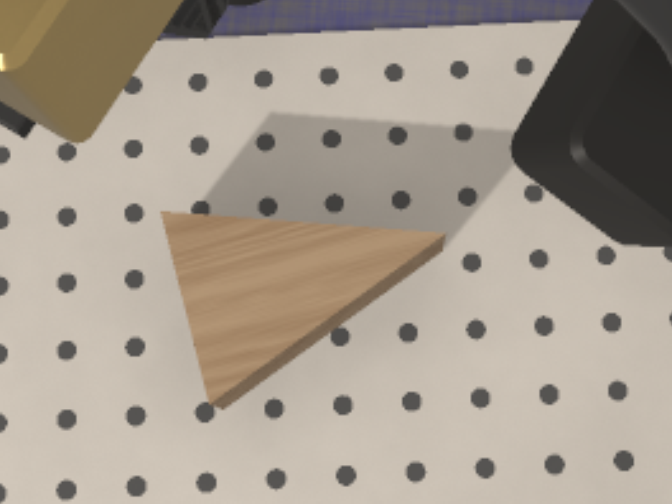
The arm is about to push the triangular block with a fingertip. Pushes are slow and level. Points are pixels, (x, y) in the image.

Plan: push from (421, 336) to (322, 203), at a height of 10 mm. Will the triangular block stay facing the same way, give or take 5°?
No.
